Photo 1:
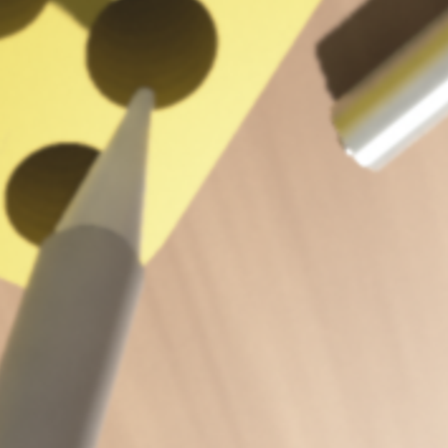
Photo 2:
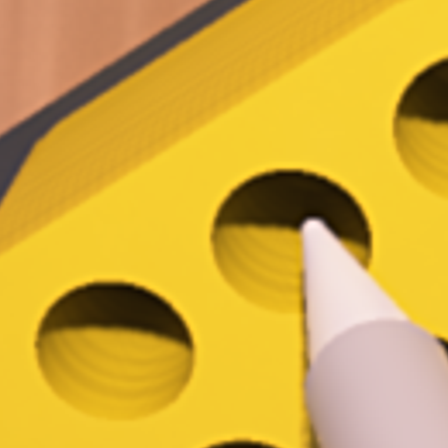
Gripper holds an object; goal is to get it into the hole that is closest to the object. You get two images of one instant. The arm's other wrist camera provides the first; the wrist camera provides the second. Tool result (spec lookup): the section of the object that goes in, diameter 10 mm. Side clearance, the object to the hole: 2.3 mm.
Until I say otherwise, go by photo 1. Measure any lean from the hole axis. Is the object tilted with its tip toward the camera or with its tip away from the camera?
It's tilted 6° with its tip toward the camera.

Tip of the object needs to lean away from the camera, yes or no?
Yes

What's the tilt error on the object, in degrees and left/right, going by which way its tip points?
15° right

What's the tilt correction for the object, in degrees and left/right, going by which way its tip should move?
15° left

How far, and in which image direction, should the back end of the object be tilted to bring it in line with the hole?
15° to the right

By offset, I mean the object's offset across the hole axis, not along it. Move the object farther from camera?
No

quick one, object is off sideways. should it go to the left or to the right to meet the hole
to the right
